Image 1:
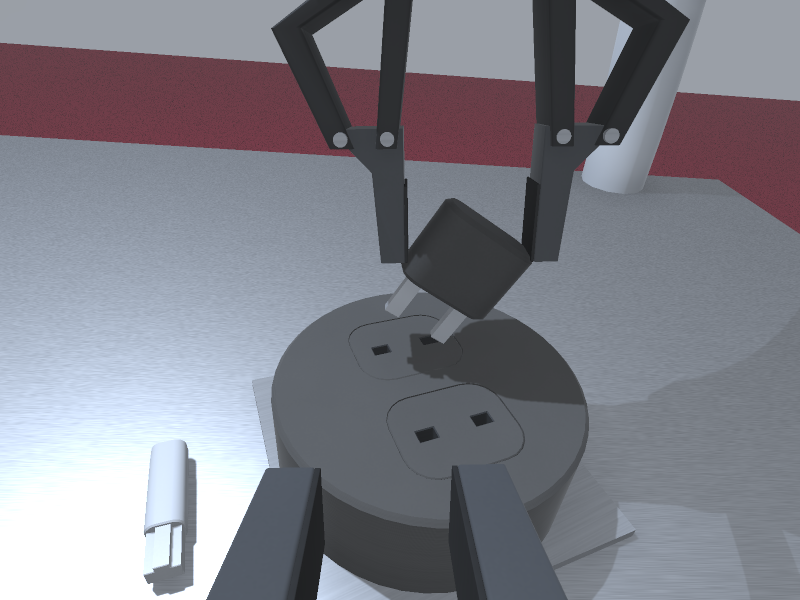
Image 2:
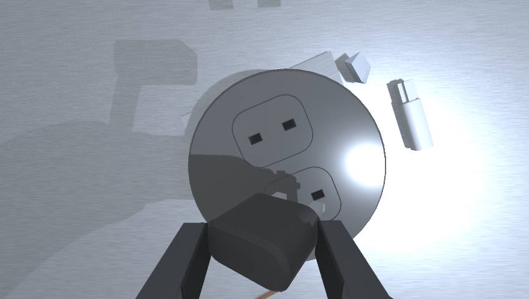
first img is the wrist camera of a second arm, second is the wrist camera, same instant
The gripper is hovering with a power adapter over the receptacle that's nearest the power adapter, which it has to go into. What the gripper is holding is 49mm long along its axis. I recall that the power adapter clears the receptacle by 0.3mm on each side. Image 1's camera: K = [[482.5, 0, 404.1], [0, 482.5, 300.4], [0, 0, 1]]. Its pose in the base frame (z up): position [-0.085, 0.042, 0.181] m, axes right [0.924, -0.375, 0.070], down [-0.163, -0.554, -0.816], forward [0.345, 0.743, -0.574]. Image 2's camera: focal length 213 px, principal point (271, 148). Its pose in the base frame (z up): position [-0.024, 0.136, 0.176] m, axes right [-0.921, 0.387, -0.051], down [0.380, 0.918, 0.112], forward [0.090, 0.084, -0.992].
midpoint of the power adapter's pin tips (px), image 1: (414, 325)
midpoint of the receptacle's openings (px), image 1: (405, 344)
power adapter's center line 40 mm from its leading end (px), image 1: (476, 247)
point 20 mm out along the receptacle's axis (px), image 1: (409, 306)
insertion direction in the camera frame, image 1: [-0.07, 0.82, 0.57]
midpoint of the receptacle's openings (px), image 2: (301, 201)
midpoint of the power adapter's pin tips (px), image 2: (299, 200)
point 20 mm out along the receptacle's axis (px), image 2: (304, 215)
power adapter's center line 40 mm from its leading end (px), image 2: (255, 241)
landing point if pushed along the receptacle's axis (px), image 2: (297, 191)
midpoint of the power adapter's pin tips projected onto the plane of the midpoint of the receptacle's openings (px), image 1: (410, 355)
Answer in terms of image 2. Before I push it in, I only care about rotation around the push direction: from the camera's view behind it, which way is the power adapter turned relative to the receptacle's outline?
Clockwise
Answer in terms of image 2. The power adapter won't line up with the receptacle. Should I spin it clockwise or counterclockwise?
Spin it 23° counterclockwise.
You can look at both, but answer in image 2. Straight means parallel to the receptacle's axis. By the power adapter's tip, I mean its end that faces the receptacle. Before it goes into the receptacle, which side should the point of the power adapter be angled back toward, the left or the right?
It should be angled back toward the left.
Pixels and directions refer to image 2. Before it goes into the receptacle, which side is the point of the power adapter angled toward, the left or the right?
It's angled toward the right.
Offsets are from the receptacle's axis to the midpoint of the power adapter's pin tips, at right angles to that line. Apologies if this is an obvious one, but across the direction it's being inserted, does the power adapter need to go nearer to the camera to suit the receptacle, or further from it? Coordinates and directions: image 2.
further
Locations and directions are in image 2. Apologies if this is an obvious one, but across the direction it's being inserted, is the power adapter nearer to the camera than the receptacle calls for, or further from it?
nearer
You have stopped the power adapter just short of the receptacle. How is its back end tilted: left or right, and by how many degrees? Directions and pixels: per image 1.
Right, 30°
